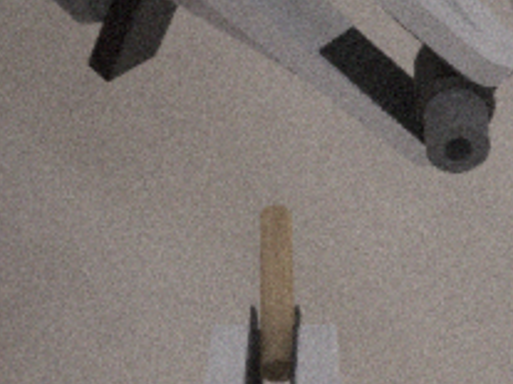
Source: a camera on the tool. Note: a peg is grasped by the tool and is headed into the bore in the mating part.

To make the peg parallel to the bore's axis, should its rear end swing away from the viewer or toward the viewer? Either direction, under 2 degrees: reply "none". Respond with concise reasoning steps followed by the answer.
If it were straight, the peg would be seen about 44° from end-on
It's seen about 41° from end-on
Its rear end leans 44 - 41 = 3° toward the viewer, so its tip points away from the viewer
So: Away
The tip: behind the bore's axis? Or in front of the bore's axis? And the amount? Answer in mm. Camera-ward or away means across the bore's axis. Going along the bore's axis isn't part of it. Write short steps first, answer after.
Tip at [275, 217], bore at [458, 150]
Gap along the axis ≈ 26.0 mm
Pushed straight in, it lands at [283, 102]
Its miss has a component of 50.7 px toward the viewer
Scale that way ≈ 4.88 px/mm
Offset = 50.7 / 4.88 = 10.4 mm
So: In front, 10.4 mm
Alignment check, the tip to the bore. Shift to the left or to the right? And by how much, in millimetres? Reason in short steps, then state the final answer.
Tip at [275, 217], bore at [458, 150]
Gap along the axis ≈ 26.0 mm
Pushed straight in, it lands at [283, 102]
Its miss has a component of 174.2 px to the left
Scale that way ≈ 6.11 px/mm
Offset = 174.2 / 6.11 = 28.5 mm
So: Right, 28.5 mm
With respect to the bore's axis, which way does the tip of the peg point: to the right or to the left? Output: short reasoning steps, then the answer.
Tip at [275, 217]
20 mm back along its center line: [277, 317]
If it were straight, that would be at [268, 322]
The difference has a component of 8.9 px to the right
At about 7.38 px/mm, that's 8.9 / 7.38 = 1.2 mm
Its rear end leans asin(1.2 / 20) = 3° that way, so its tip points to the left
So: Left
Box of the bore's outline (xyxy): [443, 138, 472, 161]
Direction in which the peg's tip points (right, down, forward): [-0.05, -0.79, 0.61]
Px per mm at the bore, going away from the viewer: 4.7
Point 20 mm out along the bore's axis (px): [464, 236]
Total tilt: 4 degrees
